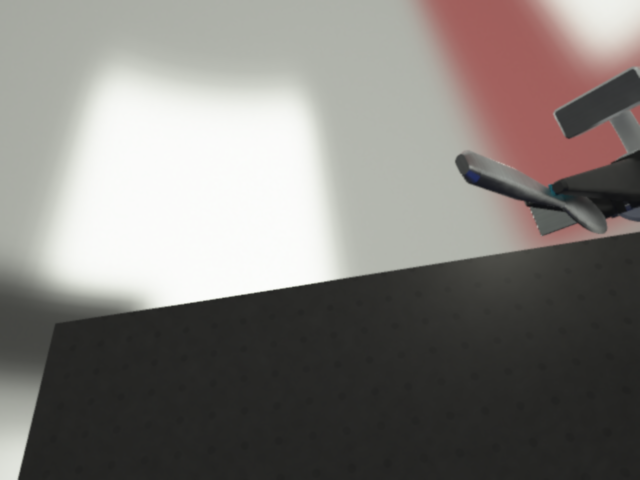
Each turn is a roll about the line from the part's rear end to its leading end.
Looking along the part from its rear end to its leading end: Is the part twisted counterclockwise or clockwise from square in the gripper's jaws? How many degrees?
Clockwise, 13°
